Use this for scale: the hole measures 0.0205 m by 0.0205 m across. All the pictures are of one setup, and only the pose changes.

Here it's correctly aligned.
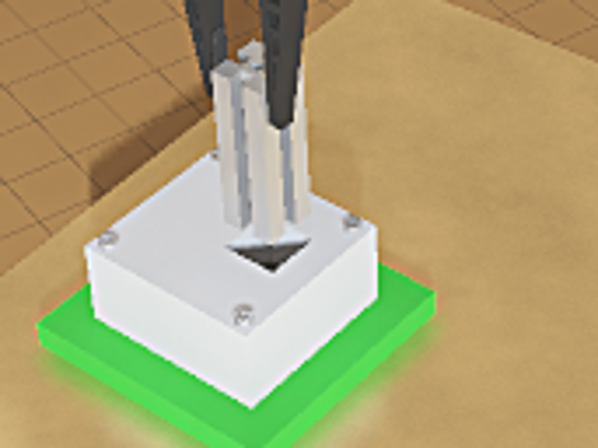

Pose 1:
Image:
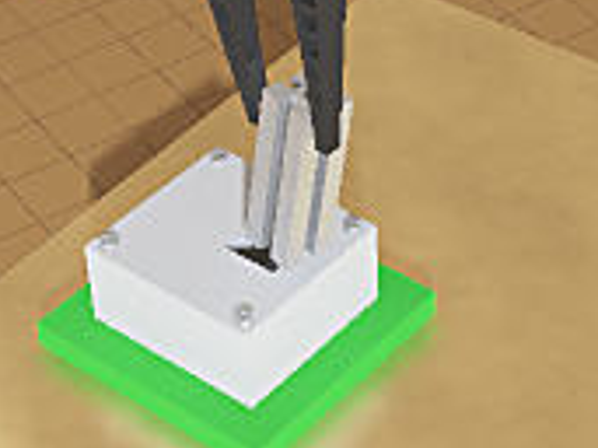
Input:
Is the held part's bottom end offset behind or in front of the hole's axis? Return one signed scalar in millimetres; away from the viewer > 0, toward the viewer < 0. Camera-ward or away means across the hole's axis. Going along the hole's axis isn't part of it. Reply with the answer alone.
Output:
-2.8

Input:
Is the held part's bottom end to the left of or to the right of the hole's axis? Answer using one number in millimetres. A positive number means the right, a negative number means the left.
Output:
+6.1

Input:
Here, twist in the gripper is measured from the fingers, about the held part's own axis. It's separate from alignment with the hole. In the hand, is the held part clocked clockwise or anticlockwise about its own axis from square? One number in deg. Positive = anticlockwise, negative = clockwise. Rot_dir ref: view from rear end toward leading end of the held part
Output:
-7

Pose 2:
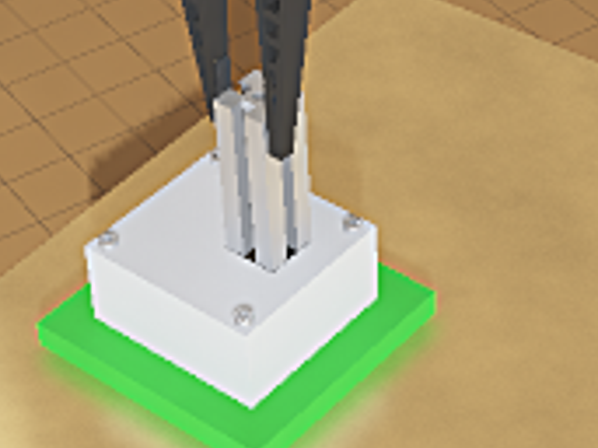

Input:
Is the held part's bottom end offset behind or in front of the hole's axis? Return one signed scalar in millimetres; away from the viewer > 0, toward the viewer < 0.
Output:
-0.1

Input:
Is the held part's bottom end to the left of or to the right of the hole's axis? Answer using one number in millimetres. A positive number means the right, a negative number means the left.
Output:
+0.1

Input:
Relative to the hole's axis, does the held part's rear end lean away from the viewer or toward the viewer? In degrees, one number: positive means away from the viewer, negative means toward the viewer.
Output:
0

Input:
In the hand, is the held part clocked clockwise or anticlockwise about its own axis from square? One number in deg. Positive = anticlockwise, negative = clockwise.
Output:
+4

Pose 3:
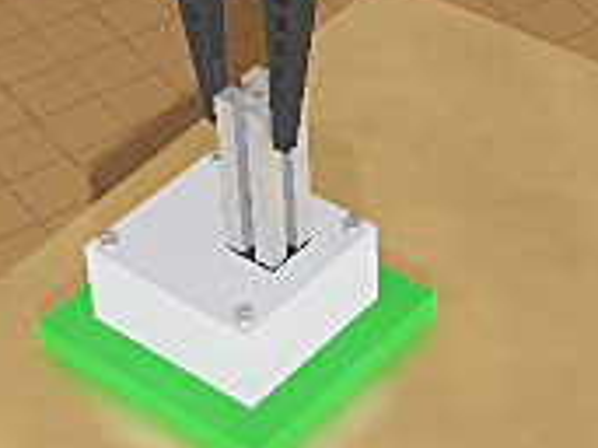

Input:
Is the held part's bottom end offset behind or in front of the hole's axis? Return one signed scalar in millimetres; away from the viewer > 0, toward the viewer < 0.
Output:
0.0

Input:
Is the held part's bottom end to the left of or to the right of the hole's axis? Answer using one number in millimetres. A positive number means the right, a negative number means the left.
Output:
0.0

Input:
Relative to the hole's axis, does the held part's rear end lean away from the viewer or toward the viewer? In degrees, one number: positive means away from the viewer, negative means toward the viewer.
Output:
0

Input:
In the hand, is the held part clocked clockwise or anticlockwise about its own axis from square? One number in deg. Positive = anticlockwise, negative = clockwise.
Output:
-3

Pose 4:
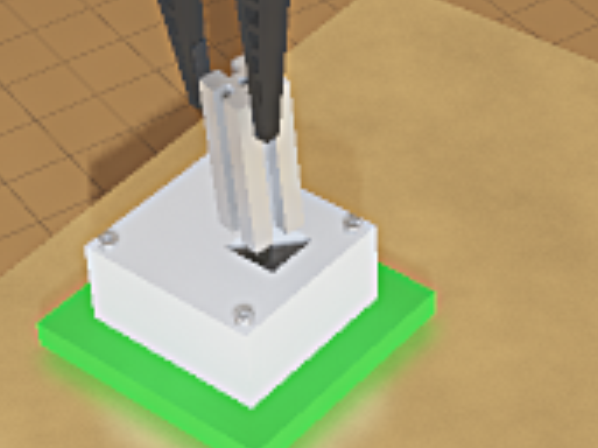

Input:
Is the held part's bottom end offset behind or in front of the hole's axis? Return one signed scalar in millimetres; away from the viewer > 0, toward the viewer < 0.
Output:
-1.0

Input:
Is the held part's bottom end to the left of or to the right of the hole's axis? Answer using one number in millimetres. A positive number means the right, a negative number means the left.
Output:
-2.1

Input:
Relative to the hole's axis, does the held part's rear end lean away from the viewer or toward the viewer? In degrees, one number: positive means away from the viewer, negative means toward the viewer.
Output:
-4

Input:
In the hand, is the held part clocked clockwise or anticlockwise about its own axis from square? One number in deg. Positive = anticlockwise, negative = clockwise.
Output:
-12

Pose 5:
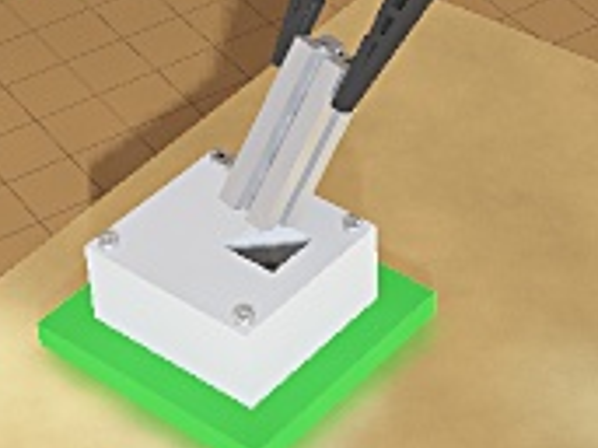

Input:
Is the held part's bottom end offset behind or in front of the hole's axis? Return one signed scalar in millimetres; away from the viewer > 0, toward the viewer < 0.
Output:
+2.0

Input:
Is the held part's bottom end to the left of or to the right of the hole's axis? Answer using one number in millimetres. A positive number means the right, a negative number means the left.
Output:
-3.3

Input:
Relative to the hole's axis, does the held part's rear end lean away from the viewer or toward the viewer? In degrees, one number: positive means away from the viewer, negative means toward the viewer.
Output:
+15

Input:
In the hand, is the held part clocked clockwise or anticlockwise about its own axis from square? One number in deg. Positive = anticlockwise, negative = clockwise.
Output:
-2

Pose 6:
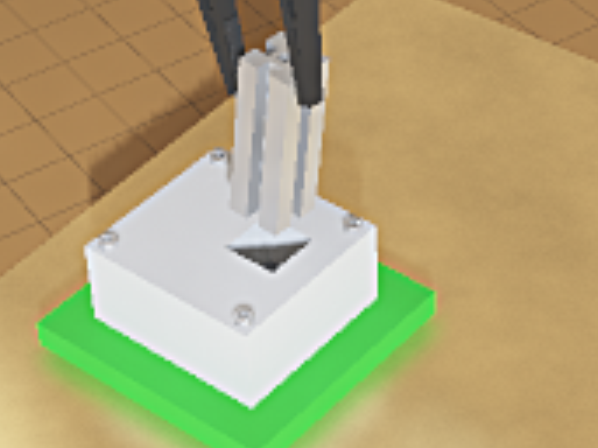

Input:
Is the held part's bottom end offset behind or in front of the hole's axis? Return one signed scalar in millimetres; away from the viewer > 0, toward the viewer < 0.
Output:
+4.3

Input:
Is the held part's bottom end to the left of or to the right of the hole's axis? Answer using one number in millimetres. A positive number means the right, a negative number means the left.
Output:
+1.7

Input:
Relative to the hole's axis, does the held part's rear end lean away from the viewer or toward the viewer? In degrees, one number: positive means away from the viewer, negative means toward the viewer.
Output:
-1

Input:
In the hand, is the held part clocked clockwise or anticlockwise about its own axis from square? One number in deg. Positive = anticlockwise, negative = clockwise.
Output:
0

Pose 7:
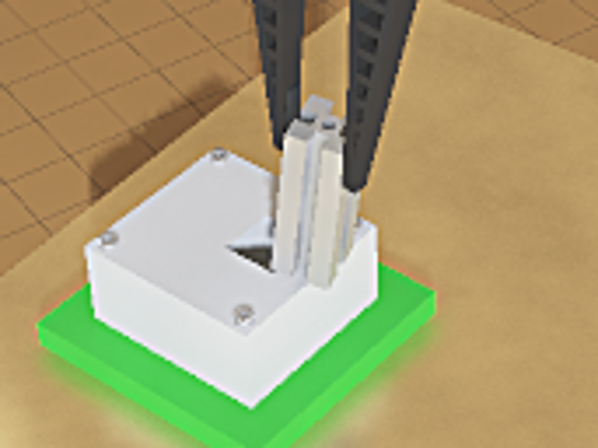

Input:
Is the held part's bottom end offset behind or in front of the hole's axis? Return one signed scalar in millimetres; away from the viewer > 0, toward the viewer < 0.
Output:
-12.7

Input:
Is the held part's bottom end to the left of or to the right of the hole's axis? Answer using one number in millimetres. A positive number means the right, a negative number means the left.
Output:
+13.6

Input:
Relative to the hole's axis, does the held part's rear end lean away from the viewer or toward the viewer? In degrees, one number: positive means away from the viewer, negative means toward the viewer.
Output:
-7

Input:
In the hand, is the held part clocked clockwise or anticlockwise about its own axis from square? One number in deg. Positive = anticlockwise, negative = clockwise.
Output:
+16
